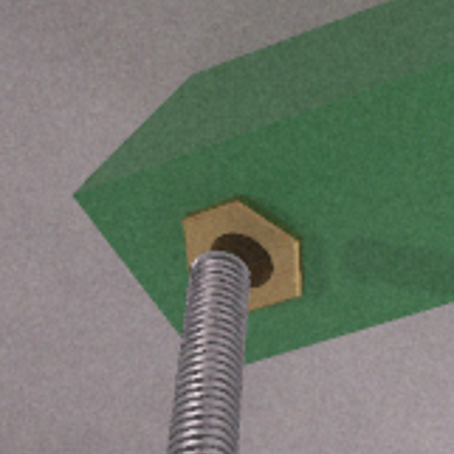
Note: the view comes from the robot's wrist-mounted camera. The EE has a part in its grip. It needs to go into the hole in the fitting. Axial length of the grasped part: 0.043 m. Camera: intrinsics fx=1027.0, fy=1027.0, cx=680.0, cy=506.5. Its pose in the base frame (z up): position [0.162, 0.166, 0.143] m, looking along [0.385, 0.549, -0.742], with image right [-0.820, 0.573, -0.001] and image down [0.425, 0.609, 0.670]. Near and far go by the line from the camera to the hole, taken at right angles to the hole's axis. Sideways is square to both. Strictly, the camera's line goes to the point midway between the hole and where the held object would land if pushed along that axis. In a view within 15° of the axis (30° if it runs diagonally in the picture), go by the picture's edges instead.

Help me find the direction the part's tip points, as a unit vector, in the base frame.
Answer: [0.13, -0.22, -0.97]
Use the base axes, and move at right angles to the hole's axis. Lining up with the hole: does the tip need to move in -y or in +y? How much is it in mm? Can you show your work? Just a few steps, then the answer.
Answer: Move right ≈ 1.1 mm, along [-0.24, 0.97, 0.00]
Move away from the camera ≈ 1.3 mm, along [0.97, 0.24, 0.00]
y: 1.1 × 0.97 + 1.3 × 0.24 = 1.4 mm
So: +y, 1.4 mm
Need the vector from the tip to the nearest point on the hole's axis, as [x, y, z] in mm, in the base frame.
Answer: [1.0, 1.4, 0.0]
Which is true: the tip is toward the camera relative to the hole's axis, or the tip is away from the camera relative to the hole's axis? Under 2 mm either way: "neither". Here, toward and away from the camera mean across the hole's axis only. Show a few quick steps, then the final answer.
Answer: Tip at [221, 272], hole at [241, 261]
Gap along the axis ≈ 5.6 mm
Pushed straight in, it lands at [237, 247]
Its miss has a component of 9.7 px toward the camera
Scale that way ≈ 7.28 px/mm
Offset = 9.7 / 7.28 = 1.3 mm
So: neither
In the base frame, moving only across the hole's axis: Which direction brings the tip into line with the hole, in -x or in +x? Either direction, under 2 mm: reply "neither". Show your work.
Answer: Move right ≈ 1.1 mm, along [-0.24, 0.97, 0.00]
Move away from the camera ≈ 1.3 mm, along [0.97, 0.24, 0.00]
x: 1.1 × -0.24 + 1.3 × 0.97 = 1.0 mm
So: neither
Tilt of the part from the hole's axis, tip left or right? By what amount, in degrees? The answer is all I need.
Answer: Left, 14°
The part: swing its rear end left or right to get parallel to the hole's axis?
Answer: Left
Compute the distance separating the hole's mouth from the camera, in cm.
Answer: 12.8 cm
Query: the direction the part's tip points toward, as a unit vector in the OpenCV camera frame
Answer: [-0.23, -0.73, 0.64]
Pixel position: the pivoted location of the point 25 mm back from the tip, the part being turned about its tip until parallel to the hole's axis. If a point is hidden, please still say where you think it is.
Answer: [127, 413]
